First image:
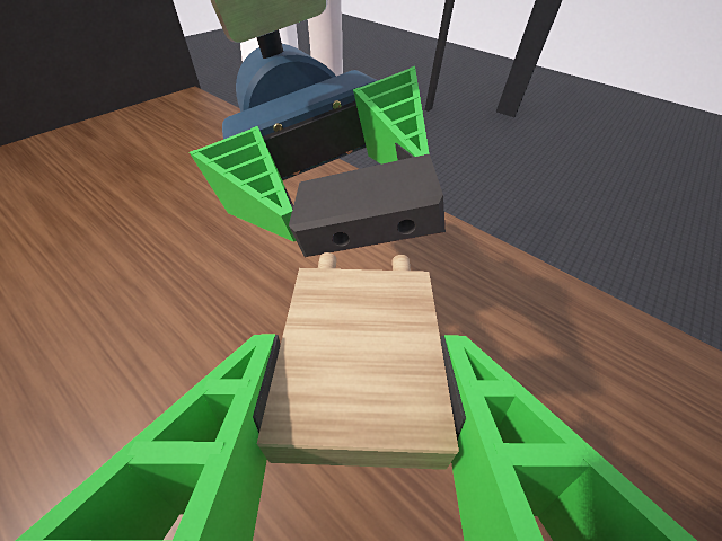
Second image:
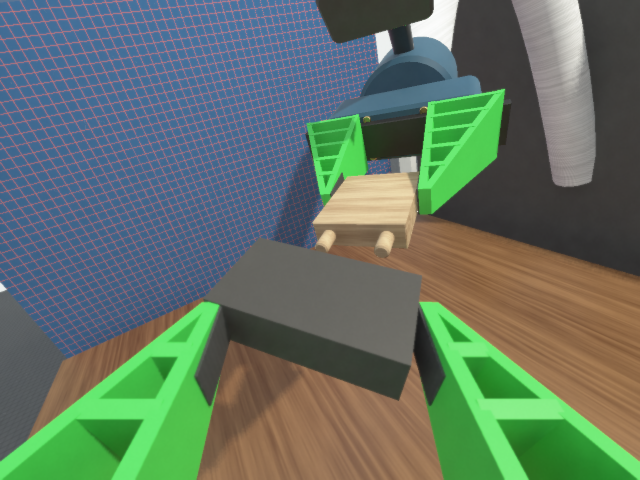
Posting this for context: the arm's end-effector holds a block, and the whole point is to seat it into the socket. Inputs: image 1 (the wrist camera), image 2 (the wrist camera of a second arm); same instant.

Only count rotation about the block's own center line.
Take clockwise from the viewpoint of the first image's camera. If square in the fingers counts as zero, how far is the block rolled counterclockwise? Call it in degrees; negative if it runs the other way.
0

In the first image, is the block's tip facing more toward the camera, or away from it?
away
